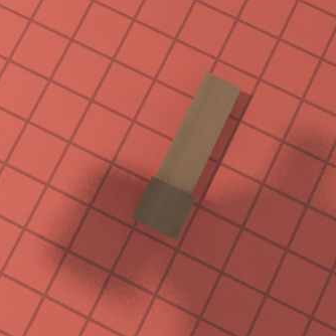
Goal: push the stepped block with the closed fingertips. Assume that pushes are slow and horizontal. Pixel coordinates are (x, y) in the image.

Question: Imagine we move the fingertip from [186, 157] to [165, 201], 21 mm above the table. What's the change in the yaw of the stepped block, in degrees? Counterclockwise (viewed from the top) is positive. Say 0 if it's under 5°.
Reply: 0
